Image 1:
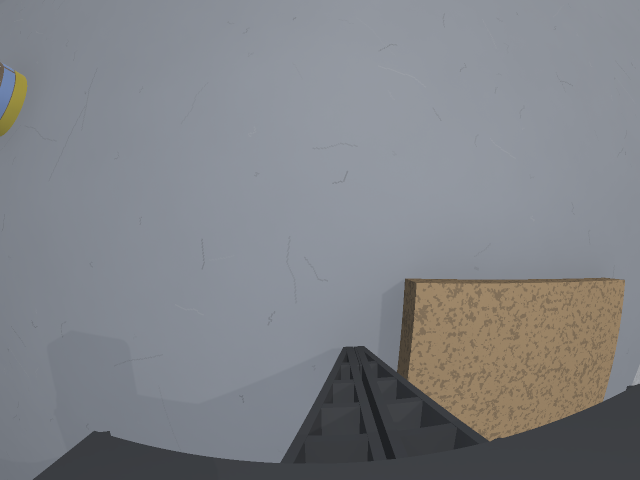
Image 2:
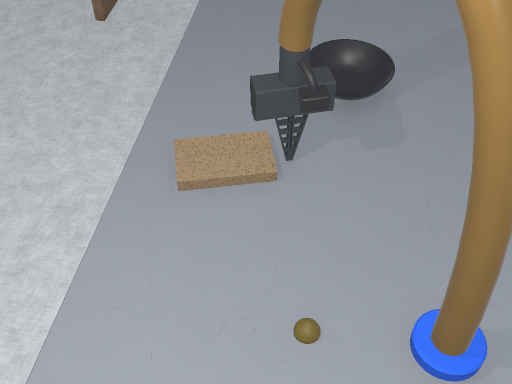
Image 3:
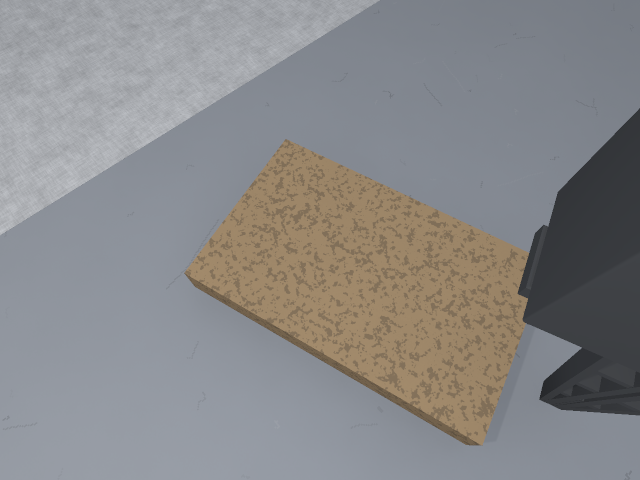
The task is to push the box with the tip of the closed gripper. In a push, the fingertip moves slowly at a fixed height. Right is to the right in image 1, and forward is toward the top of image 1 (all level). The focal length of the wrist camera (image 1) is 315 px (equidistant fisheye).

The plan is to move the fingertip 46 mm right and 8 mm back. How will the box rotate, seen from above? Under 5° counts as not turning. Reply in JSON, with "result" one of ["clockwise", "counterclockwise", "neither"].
{"result": "neither"}

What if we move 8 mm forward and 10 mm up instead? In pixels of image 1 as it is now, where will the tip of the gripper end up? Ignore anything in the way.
(356, 345)

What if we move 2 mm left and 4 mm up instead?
(350, 358)
